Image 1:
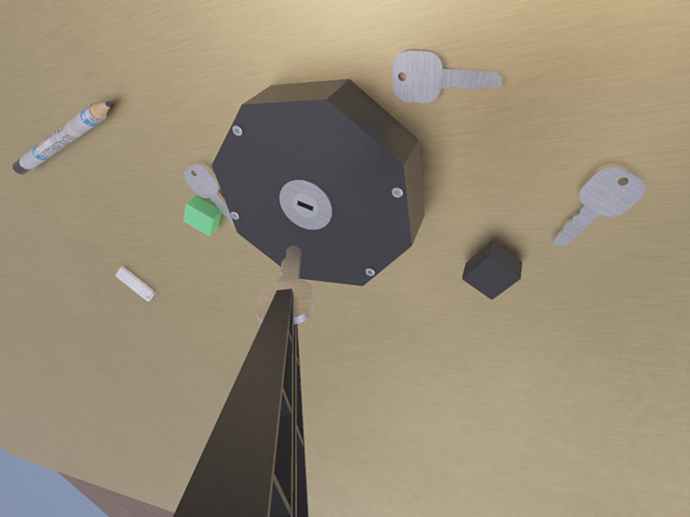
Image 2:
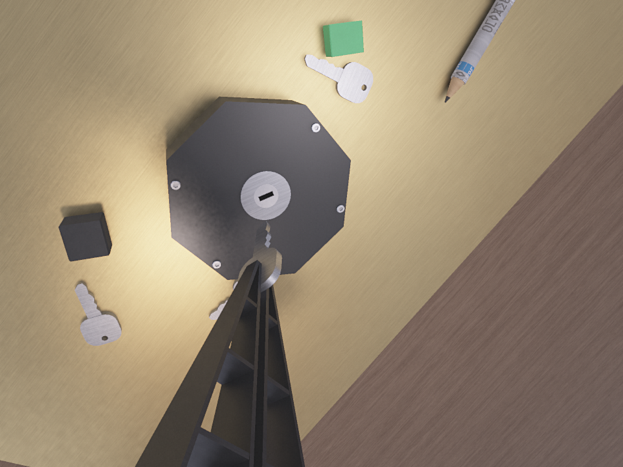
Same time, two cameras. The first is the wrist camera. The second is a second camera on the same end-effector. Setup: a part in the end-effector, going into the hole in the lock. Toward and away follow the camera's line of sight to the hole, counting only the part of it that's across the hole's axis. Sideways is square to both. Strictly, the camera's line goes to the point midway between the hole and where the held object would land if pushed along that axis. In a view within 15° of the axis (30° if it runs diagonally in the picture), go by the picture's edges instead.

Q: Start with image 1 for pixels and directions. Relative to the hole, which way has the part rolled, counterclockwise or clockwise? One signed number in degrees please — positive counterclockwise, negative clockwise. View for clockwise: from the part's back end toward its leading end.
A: 20
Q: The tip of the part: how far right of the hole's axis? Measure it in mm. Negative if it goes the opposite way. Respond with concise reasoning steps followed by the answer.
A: Leading end at (292, 248), hole at (305, 205)
Gap along the axis ≈ 32.9 mm
Pushed straight in, it lands at (320, 210)
Its miss has a component of 15.3 px right
Scale that way ≈ 1.95 px/mm
Offset = 15.3 / 1.95 = 7.8 mm
Answer: 7.8
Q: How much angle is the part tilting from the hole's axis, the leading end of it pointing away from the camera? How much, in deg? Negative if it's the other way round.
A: 15
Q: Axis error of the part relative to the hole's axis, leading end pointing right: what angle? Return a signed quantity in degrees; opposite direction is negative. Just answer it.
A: -17
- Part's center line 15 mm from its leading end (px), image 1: (289, 268)
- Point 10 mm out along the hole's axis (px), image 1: (296, 216)
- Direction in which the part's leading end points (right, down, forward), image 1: [-0.02, -0.60, 0.80]
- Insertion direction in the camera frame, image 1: [0.36, -0.59, 0.72]
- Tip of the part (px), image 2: (265, 223)
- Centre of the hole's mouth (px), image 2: (266, 196)
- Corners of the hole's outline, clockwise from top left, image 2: (258, 196), (272, 190), (274, 195), (260, 201)
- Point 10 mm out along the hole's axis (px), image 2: (270, 201)
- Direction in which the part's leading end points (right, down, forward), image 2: [-0.02, -0.60, 0.80]
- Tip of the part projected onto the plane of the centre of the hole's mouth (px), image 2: (252, 202)
